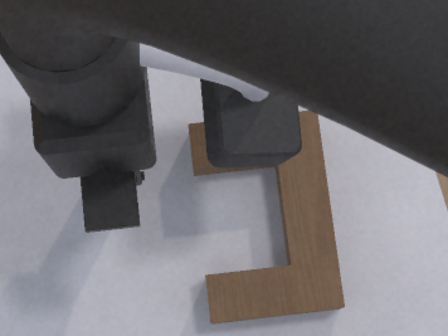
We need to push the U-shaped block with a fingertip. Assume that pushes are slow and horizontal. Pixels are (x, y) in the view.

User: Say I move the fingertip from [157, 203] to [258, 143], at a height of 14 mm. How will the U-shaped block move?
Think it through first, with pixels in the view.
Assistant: In the view, it goes mostly right.
The center of mass is at [276, 215].
The push's line passes above the center of mass.
Pushing right, above the center of mass, turns it clockwise.
Answer: It slides, and turns clockwise by about 25° (seen from above).
